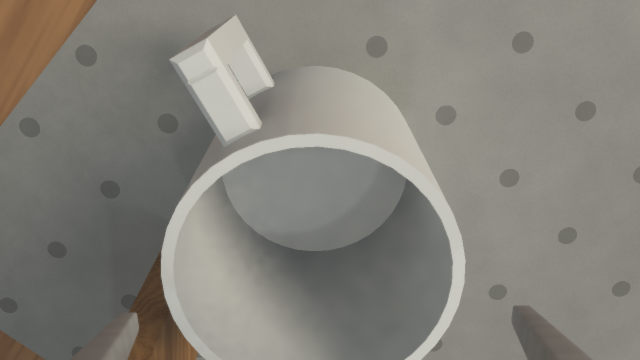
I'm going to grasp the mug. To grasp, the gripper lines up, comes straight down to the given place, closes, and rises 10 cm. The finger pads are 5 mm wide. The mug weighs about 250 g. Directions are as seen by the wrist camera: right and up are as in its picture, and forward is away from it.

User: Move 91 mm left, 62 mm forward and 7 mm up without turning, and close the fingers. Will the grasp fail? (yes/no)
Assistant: yes
